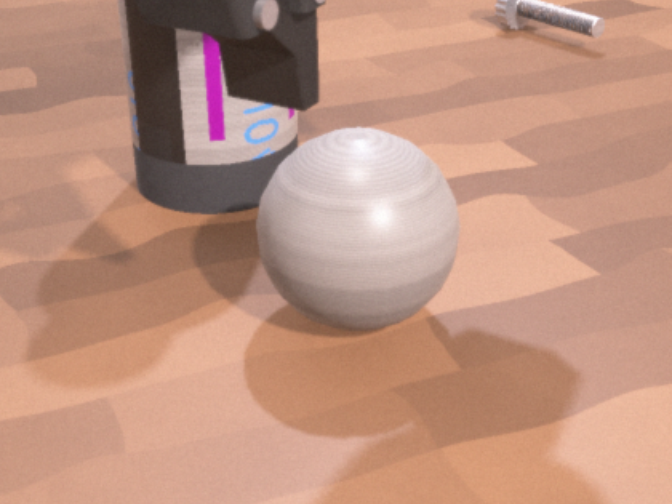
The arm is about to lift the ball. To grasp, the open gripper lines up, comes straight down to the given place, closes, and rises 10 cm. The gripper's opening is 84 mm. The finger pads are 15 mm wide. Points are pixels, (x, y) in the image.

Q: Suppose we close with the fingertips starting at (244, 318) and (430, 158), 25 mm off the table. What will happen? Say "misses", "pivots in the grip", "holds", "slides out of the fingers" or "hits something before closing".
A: holds
